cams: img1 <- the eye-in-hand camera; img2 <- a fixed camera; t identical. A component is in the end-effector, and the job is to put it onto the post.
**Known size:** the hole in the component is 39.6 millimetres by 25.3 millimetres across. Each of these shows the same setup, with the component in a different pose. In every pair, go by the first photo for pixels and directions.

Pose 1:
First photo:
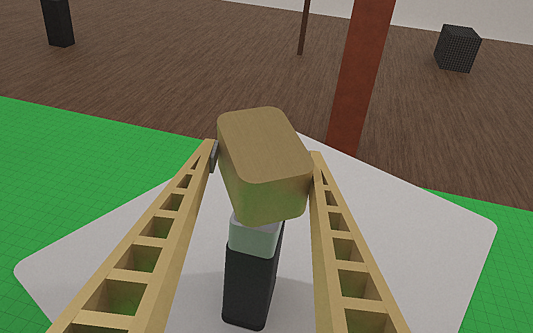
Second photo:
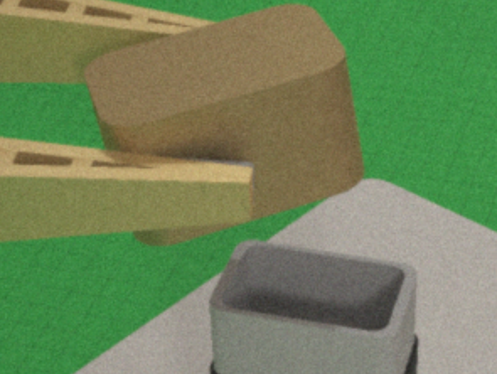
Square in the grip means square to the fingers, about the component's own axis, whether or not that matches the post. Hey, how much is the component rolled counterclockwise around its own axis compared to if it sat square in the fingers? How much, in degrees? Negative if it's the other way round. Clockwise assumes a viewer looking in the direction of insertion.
+23
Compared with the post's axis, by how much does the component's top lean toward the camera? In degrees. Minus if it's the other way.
+9
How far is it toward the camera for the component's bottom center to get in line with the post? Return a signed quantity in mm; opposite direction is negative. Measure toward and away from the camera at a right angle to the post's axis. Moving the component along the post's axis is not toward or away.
-14.2

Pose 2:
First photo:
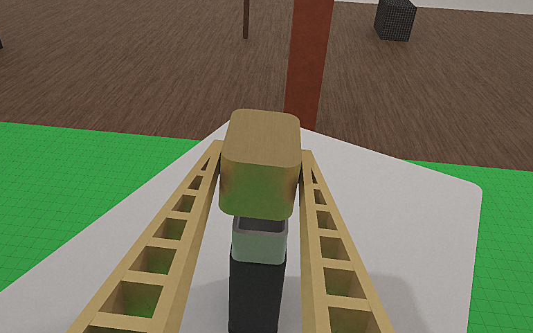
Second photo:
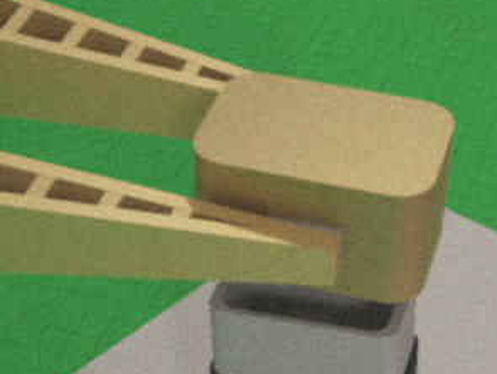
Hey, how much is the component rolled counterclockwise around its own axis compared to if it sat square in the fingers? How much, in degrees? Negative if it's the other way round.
0
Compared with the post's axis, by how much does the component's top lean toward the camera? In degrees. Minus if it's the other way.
-3
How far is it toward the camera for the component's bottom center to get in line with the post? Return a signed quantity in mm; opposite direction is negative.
+0.8

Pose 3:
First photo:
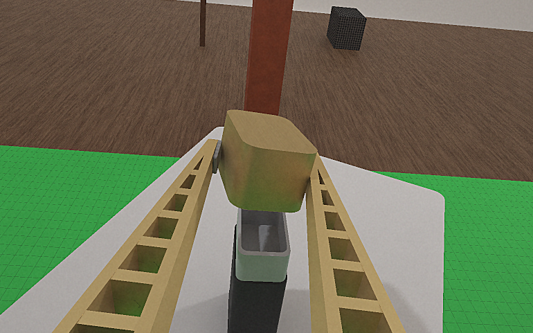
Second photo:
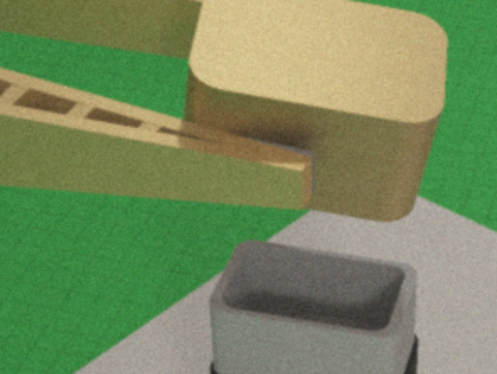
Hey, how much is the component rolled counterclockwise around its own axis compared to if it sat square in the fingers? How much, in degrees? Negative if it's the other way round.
+17
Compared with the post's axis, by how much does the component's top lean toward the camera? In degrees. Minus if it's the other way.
-12
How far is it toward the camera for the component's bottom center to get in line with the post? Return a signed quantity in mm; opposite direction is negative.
-4.5
